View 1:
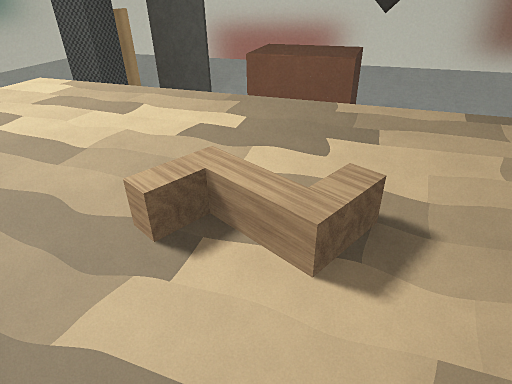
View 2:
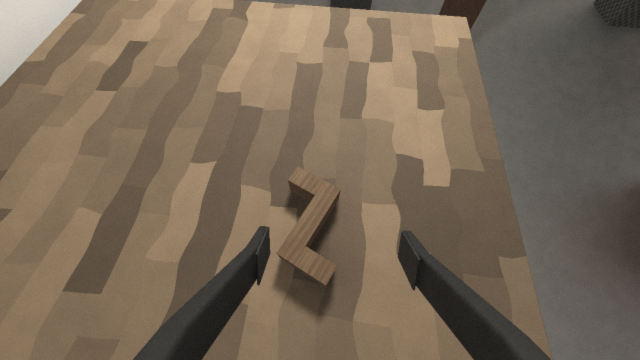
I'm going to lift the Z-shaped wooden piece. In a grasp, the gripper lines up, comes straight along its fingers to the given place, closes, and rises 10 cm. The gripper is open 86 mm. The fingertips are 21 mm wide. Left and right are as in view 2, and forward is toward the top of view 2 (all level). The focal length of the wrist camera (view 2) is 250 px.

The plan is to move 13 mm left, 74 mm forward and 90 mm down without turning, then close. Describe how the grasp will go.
It's held firmly, and lifts cleanly.
